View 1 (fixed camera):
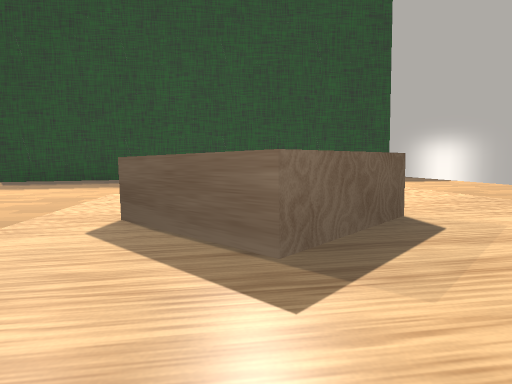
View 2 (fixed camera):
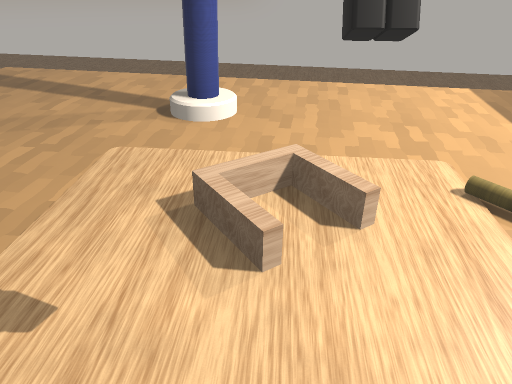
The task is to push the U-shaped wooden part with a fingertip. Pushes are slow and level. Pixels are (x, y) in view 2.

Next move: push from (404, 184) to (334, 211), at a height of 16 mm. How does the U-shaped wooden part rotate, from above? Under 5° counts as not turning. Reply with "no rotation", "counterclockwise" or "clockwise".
clockwise
